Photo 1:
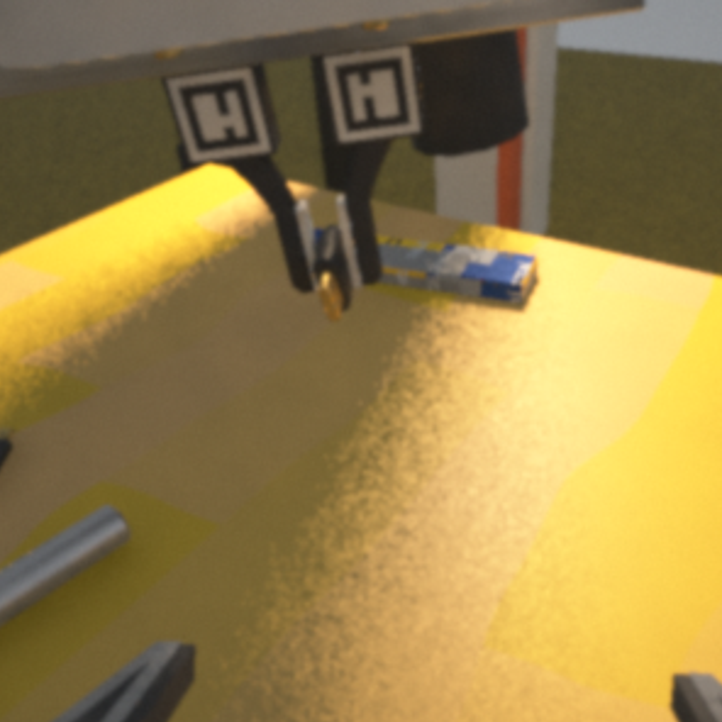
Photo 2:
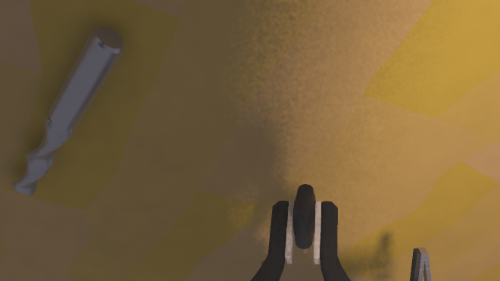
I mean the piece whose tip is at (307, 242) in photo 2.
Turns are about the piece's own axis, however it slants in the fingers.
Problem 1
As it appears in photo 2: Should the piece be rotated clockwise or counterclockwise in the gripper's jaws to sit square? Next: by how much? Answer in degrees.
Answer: counterclockwise, 8.0°
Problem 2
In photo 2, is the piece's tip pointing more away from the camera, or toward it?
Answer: away
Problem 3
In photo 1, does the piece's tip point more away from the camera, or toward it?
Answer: toward
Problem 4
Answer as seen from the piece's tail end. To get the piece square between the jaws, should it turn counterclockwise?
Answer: yes
